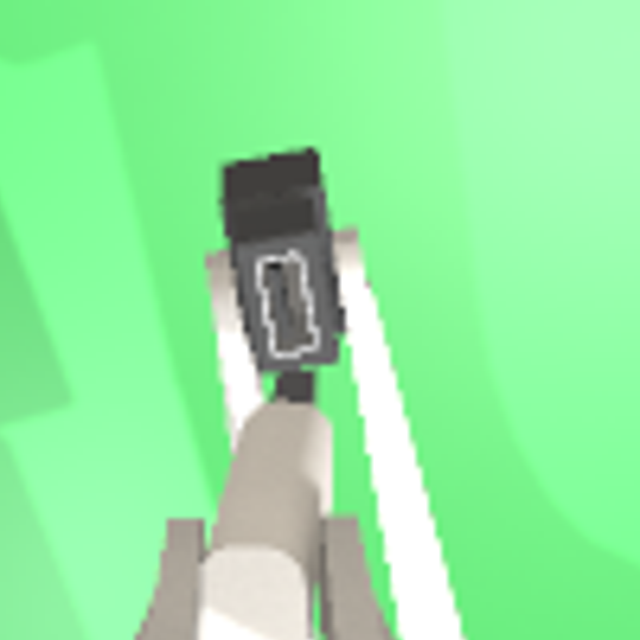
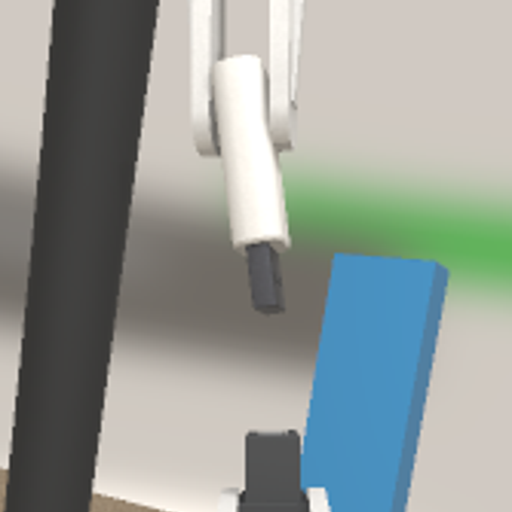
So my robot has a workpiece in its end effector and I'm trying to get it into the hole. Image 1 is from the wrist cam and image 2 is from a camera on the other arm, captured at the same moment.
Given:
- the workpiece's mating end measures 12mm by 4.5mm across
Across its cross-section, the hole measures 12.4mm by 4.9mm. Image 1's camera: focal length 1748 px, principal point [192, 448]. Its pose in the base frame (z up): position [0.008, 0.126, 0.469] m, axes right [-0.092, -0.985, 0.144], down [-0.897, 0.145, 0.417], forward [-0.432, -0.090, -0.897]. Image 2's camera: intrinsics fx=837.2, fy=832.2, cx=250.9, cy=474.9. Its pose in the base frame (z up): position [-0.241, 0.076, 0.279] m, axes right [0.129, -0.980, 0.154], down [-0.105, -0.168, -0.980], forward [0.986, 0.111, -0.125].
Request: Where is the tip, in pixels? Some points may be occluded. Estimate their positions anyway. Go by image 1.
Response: [297, 419]
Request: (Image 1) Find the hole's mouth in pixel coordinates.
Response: [287, 305]
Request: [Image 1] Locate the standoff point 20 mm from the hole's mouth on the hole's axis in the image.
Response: [291, 368]
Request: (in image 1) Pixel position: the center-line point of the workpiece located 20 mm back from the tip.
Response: [280, 496]
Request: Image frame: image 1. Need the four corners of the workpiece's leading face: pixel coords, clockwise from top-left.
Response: [278, 370], [317, 371], [317, 467], [278, 466]
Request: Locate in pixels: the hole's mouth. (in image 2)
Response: [272, 432]
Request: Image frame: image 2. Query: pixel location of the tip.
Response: [270, 310]
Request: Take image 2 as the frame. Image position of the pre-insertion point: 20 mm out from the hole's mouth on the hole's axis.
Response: [271, 333]
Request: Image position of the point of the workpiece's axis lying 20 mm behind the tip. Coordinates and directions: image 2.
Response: [257, 207]
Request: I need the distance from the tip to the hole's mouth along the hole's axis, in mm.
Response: 24.1 mm
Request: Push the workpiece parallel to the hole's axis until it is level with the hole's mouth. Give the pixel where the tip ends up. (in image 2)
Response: [271, 434]
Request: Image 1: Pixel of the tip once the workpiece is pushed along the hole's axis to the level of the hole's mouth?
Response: [292, 339]
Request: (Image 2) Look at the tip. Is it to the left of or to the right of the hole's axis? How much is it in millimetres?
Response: left, 0.2 mm
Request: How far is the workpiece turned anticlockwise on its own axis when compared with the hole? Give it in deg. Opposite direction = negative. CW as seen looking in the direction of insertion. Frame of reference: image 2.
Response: -10
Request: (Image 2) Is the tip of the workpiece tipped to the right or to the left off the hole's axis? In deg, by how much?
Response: right, 7°
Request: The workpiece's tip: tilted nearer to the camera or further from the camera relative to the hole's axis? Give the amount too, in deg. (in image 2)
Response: nearer, 2°
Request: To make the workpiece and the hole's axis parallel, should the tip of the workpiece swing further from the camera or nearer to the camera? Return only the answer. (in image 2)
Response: further
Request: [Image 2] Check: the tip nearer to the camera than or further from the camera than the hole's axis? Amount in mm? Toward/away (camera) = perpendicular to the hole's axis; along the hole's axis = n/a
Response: nearer, 4.7 mm
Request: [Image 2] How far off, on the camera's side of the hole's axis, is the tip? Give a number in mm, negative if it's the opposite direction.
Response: 4.7
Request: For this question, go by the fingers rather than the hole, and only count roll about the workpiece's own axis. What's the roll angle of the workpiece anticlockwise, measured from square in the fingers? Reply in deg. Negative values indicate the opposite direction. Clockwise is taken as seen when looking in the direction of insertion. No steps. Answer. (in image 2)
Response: 0
